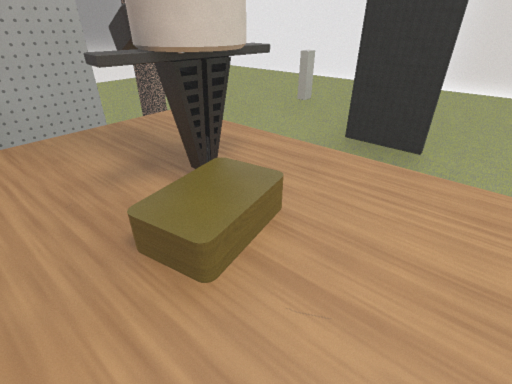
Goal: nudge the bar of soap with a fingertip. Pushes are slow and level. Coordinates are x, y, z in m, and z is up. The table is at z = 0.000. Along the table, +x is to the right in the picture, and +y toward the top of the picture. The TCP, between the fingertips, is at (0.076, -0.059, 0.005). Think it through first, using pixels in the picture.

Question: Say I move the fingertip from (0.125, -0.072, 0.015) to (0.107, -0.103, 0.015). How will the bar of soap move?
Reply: Center of mass: (215, 207)
Path: (266, 163) to (239, 184)
The line of the push goes through the center of mass.
That leaves almost no lever to turn it.
Answer: It slides along with almost no turn.
